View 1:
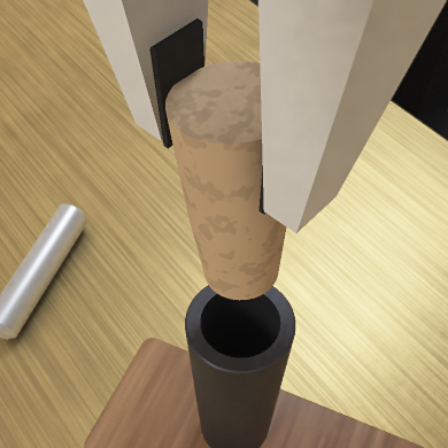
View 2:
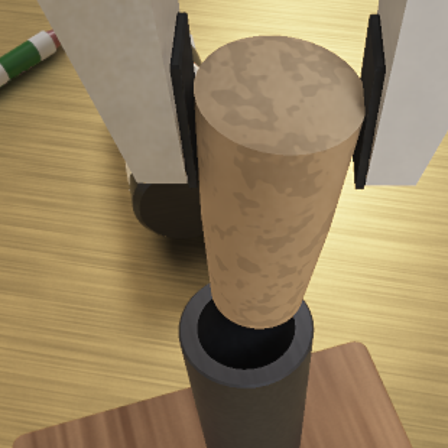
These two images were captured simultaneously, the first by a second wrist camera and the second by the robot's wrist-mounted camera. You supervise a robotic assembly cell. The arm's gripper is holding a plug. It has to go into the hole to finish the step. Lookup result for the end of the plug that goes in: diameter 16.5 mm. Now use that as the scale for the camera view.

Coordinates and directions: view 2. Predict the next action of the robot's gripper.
Tilt the plug's rear end 5° left, pivoting on its tip. Shift the plug 0.21 cm left and 0.24 cm farther from the camera. Then slide it straight in.
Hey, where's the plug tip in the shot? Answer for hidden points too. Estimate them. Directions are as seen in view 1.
[241, 270]
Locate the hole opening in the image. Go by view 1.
[240, 321]
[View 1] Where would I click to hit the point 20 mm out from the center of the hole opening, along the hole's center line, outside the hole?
[243, 264]
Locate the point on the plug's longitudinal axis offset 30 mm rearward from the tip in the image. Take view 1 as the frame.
[234, 126]
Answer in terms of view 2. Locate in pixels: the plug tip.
[257, 289]
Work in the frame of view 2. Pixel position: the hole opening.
[246, 326]
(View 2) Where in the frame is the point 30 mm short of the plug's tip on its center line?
[277, 122]
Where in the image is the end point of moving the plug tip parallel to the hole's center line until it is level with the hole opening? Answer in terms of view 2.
[259, 338]
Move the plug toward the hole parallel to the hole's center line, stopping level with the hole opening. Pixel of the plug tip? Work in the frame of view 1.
[239, 308]
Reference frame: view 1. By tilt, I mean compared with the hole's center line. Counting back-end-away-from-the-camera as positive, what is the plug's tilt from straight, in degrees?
4 degrees
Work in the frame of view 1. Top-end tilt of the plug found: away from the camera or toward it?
The top end is tilted 4° away from the camera.
